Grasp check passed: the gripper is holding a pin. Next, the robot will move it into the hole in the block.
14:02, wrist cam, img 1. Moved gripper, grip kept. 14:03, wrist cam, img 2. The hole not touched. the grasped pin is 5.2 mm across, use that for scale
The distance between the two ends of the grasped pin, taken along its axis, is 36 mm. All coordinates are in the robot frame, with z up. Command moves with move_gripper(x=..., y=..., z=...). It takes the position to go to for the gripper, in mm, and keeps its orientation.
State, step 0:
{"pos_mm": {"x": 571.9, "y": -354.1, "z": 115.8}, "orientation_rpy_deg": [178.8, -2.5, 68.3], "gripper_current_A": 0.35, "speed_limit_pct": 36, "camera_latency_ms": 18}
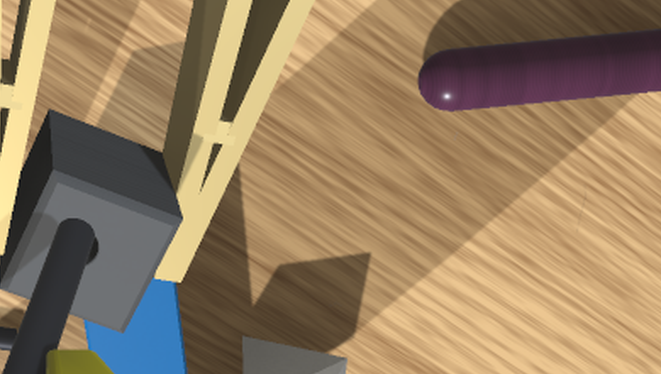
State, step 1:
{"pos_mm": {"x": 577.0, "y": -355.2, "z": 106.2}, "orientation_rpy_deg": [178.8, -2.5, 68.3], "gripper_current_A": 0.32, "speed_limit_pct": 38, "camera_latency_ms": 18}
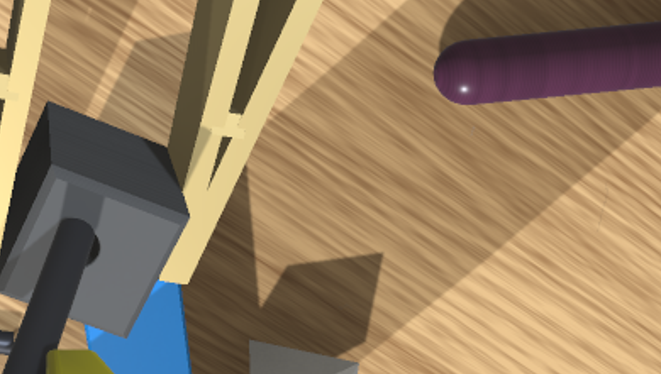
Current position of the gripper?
{"x": 577.0, "y": -355.2, "z": 106.2}
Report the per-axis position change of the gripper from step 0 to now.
{"x": 5.1, "y": -1.1, "z": -9.6}
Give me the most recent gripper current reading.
0.32 A
